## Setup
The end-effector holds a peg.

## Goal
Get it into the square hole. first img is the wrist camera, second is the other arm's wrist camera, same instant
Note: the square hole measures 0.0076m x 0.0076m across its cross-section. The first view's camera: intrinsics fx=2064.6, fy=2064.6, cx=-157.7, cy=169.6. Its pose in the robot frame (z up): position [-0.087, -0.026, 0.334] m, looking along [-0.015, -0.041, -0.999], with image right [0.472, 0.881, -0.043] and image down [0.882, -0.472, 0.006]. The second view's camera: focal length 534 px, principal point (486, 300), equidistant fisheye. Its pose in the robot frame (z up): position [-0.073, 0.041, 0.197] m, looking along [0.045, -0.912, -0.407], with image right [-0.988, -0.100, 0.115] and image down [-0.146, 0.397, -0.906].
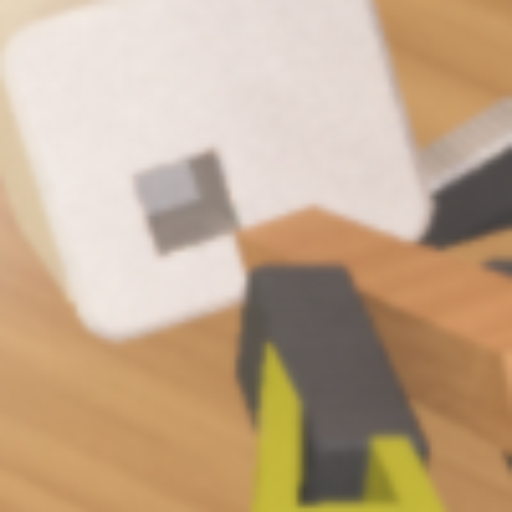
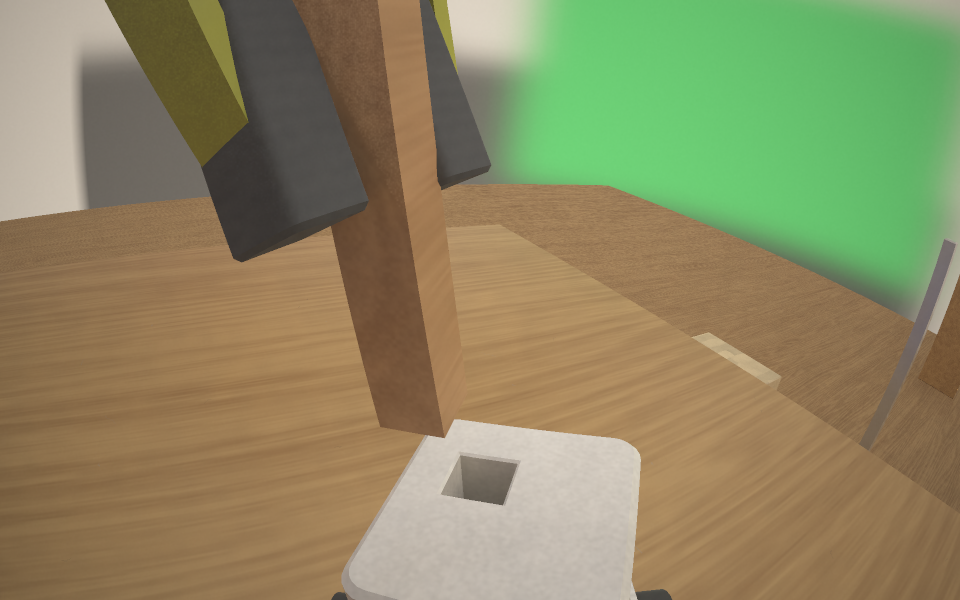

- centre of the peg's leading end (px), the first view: (282, 258)
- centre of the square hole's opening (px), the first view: (188, 204)
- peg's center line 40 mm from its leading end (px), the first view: (507, 361)
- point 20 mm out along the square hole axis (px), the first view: (238, 244)
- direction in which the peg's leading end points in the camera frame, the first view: [-0.14, -0.12, 0.98]
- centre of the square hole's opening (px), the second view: (480, 477)
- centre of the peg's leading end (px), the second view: (425, 411)
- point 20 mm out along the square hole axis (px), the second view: (471, 330)
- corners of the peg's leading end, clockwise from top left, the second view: (407, 386), (467, 394), (445, 440), (380, 428)
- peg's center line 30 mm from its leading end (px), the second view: (373, 119)
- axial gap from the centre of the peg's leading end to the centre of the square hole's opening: 1.2 cm
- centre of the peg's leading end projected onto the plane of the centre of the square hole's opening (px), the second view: (435, 495)
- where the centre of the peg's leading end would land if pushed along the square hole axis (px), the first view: (249, 233)
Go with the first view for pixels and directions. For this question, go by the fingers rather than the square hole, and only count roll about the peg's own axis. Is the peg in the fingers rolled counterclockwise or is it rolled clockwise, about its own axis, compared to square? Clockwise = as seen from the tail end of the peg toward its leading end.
counterclockwise
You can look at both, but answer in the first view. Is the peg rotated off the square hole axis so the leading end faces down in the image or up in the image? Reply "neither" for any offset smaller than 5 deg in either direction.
neither
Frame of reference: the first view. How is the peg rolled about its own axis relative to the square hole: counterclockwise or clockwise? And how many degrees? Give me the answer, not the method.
clockwise, 2 deg
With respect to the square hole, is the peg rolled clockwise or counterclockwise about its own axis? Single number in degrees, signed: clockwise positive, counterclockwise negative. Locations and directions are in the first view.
2
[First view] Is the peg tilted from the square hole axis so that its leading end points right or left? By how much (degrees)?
left, 7 deg
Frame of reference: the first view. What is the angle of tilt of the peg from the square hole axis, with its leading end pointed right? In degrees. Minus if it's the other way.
-7
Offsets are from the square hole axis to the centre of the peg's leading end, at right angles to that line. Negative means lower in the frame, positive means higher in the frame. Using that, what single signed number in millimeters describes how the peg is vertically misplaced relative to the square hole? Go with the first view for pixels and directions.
-3 mm
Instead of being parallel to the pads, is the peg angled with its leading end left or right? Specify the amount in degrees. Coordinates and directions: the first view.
left, 7 deg
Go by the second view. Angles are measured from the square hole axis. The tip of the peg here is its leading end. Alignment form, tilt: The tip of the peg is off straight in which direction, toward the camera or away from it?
The tip is off straight by 6° away from the camera.
